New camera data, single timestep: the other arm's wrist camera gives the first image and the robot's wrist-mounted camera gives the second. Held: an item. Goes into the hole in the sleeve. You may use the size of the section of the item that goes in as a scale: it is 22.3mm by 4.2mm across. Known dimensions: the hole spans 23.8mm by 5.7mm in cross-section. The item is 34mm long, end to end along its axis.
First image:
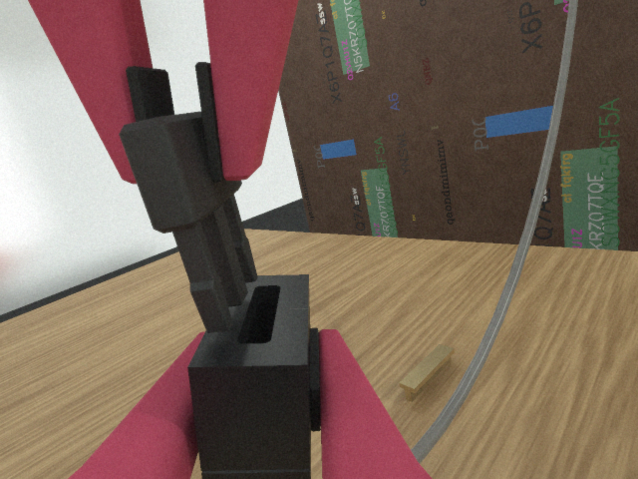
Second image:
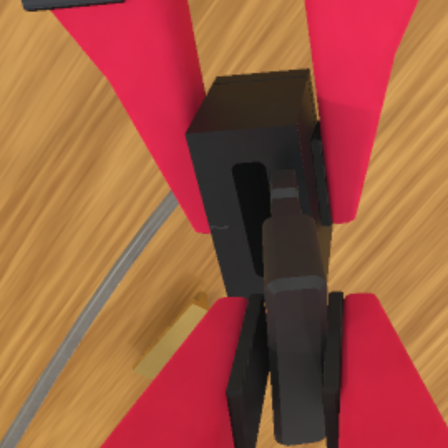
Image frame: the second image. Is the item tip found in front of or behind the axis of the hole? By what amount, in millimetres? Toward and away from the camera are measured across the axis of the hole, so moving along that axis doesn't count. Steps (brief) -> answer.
The second image: leading end at (284, 222), hole at (260, 222)
The first image: leading end at (235, 301), hole at (261, 310)
Let g be the gap along the axis, d the offset away from the second image's camera, and s the offset to the right in the second image
s ≈ 4.0 mm
In the second image it looks -0.9 mm out along the axis: 0.59 g + 0.8 d - 0.02 s = -0.9
In the first image it looks 2.0 mm out along the axis: 0.89 g + 0.39 d + 0.22 s = 2.0
Solving: g = 2.5 mm, d = -2.9 mm
Answer: In front, 2.9 mm

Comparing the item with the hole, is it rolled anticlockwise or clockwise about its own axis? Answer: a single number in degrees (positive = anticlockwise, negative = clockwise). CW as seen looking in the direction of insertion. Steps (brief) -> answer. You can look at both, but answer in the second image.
Across its leading end, its midline runs from (271, 223) to (296, 221)
Matched to the hole, that would run from (271, 225) to (296, 220)
So it's rolled about 7° clockwise
Answer: -7

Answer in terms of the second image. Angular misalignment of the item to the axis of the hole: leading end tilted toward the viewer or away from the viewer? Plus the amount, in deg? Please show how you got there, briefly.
Leading end at (284, 222)
30 mm back along its center line: (297, 346)
If it were straight, that would be at (255, 360)
The difference has a component of 18.4 px toward the viewer
At about 5.73 px/mm, that's 18.4 / 5.73 = 3.2 mm
Its back end leans asin(3.2 / 30) = 6° that way, so its leading end points away from the viewer
Answer: Away, 6°
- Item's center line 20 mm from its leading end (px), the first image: (204, 200)
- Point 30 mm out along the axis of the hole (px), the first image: (251, 152)
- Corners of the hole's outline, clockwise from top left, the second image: (230, 163), (264, 161), (287, 275), (256, 277)
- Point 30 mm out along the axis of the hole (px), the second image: (224, 354)
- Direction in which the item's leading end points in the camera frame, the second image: [-0.17, -0.42, 0.89]
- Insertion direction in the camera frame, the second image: [0.01, -0.48, 0.88]
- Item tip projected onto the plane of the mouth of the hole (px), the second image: (286, 214)
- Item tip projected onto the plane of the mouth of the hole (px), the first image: (236, 313)

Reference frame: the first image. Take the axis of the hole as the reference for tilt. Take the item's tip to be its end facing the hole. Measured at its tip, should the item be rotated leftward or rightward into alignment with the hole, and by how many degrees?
Leftward, 11°

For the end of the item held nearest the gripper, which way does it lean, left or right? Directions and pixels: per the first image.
left
